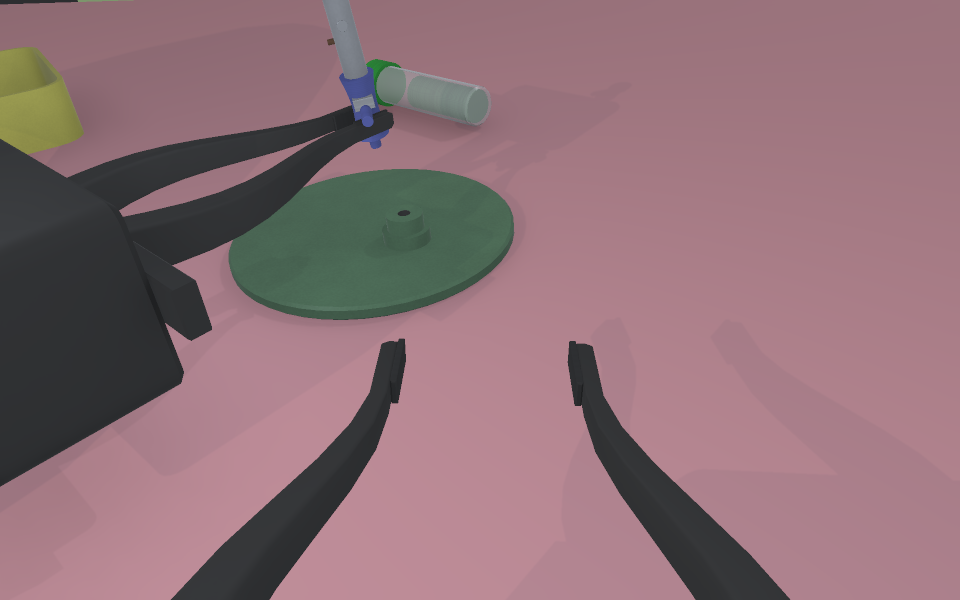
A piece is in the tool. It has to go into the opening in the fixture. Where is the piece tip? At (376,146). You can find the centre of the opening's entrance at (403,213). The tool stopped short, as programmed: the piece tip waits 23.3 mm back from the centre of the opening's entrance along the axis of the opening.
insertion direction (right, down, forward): [0.07, 0.82, 0.56]
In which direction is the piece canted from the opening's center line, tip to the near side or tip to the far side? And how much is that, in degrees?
5.0 degrees to the far side
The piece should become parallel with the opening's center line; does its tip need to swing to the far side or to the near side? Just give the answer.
near side
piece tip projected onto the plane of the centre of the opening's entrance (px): (385,204)
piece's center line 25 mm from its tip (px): (357,79)
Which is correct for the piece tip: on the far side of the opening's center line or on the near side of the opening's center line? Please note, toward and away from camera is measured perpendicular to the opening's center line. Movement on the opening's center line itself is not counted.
far side
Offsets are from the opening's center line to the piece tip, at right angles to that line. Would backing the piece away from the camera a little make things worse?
Yes
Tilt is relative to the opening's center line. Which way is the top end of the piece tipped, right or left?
It's tipped left.
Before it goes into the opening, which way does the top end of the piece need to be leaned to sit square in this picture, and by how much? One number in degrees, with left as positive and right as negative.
-6.0°
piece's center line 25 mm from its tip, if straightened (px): (365,76)
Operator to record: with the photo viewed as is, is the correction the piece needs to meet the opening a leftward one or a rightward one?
Rightward
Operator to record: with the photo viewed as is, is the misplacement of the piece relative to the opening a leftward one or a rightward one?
Leftward
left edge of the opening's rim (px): (397,213)
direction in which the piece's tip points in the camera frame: [0.16, 0.75, 0.64]
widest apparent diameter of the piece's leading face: 11 px
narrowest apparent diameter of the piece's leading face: 5 px
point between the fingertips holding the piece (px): (377,113)
